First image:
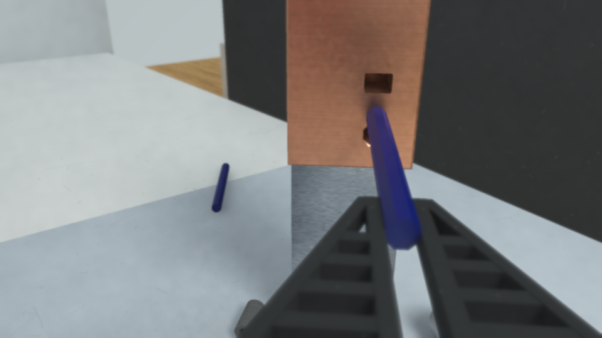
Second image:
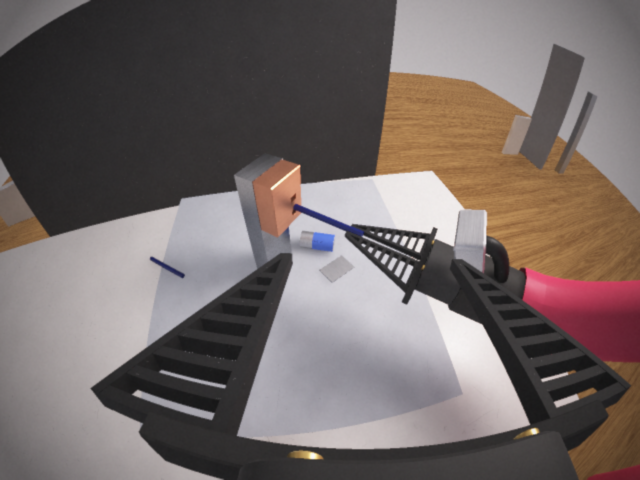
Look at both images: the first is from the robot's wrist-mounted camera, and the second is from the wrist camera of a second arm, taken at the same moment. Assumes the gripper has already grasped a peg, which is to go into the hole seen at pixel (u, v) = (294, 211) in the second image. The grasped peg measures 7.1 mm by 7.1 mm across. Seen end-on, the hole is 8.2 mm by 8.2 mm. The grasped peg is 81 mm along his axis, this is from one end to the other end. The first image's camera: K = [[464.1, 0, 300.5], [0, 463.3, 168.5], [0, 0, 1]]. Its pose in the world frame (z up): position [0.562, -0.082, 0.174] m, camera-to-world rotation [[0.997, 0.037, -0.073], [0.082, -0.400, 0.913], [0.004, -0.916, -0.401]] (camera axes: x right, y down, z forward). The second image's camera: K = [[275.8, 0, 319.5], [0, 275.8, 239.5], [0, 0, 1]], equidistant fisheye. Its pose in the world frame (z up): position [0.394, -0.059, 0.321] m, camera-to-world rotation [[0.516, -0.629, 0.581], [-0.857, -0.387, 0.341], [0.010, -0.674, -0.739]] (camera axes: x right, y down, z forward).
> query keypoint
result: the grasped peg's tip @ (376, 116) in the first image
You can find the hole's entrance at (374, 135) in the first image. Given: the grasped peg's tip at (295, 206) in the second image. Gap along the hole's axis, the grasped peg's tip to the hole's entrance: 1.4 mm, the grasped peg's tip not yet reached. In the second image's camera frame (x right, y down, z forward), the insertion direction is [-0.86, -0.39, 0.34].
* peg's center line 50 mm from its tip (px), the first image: (388, 172)
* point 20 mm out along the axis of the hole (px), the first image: (378, 155)
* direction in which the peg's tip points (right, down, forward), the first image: [0.08, -0.40, 0.91]
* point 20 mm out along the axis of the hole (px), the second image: (309, 217)
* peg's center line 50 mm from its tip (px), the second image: (335, 223)
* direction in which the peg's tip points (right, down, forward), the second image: [-0.86, -0.39, 0.34]
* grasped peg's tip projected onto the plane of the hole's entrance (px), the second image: (294, 206)
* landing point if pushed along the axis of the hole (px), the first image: (375, 114)

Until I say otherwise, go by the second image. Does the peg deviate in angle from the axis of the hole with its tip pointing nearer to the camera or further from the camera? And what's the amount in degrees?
0 deg

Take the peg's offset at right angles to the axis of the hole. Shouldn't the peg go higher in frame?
No

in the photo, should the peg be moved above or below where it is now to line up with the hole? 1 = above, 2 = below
2

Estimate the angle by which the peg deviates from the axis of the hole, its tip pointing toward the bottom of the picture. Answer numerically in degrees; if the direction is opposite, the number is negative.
0

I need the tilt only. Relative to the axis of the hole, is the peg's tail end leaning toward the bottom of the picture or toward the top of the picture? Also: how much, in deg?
0 deg

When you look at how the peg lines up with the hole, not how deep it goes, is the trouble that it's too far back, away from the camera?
No
